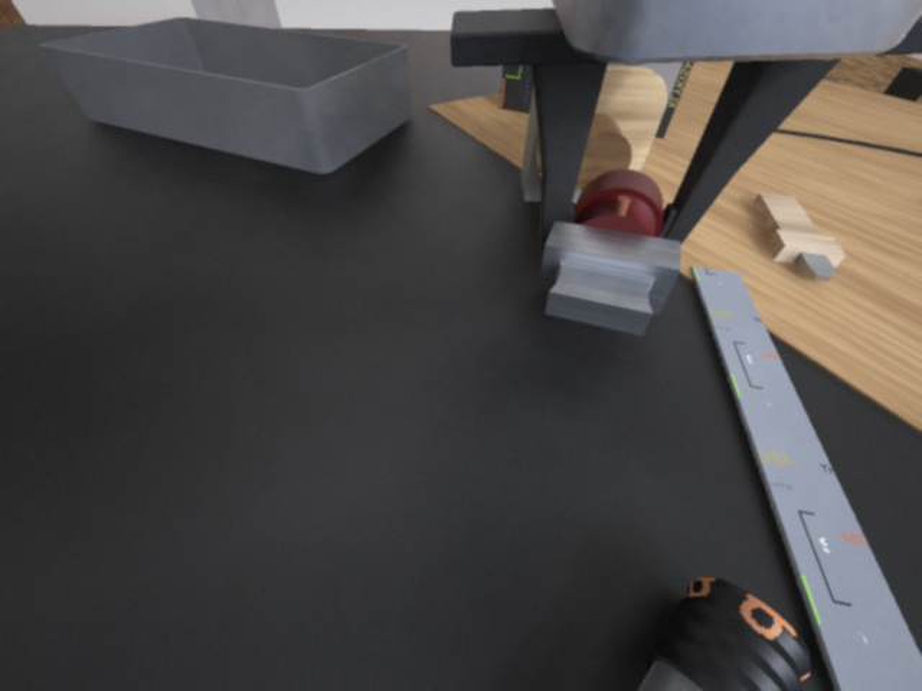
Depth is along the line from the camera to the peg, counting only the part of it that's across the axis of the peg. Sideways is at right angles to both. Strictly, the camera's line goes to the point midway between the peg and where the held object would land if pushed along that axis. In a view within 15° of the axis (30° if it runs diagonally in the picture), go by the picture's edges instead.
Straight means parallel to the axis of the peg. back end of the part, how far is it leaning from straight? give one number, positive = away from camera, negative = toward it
-13°
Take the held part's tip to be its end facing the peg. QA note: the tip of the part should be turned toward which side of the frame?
Left
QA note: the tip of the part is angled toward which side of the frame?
Right
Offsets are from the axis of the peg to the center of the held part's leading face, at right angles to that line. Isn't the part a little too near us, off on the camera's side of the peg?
No
